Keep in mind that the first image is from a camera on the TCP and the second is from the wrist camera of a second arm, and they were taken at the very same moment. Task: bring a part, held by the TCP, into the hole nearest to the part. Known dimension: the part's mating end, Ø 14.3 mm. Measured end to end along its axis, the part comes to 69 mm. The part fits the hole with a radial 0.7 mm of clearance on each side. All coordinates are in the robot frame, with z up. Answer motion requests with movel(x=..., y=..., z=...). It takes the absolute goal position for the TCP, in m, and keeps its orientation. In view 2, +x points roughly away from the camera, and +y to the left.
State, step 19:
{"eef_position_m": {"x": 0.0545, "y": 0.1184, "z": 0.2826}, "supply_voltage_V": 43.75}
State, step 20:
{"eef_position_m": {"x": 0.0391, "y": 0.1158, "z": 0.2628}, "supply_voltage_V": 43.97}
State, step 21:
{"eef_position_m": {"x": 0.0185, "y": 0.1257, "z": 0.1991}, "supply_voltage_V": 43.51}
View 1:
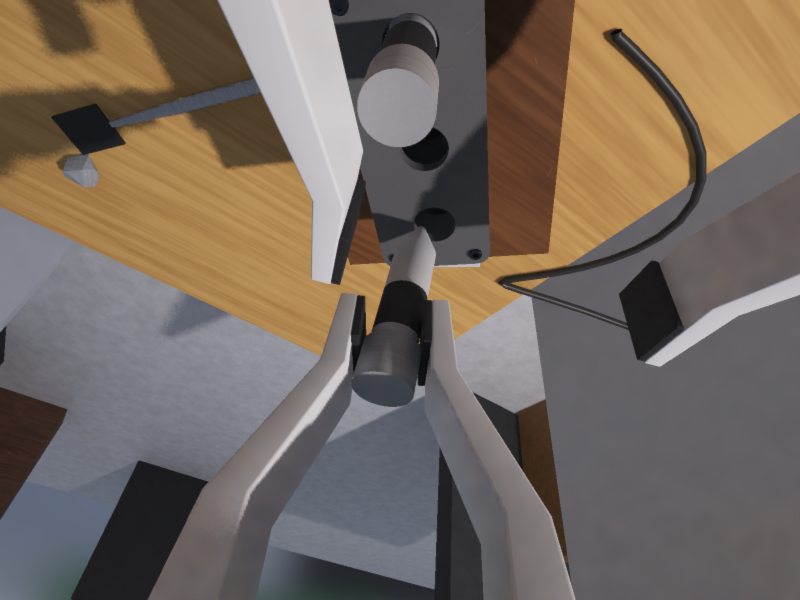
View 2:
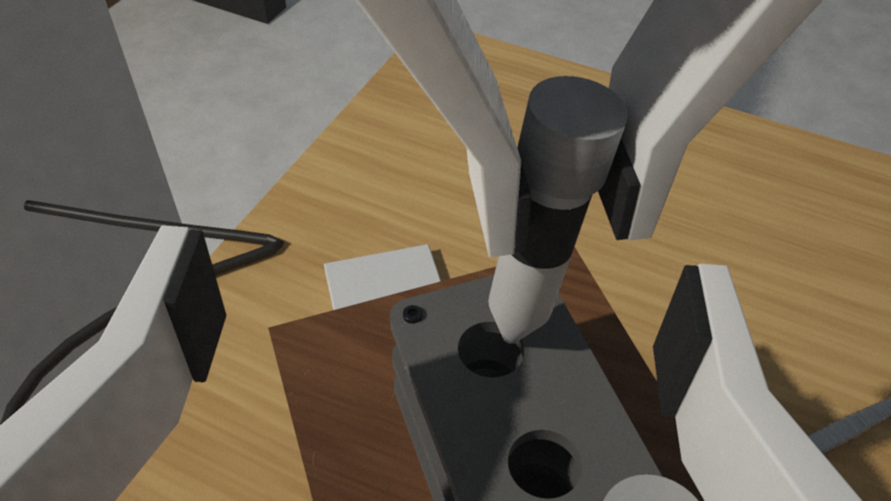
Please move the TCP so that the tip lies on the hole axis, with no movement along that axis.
movel(x=0.0165, y=0.1300, z=0.1991)
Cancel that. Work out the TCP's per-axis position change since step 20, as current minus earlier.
{"x": -0.0206, "y": 0.0099, "z": -0.0637}
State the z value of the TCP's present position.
0.1991 m
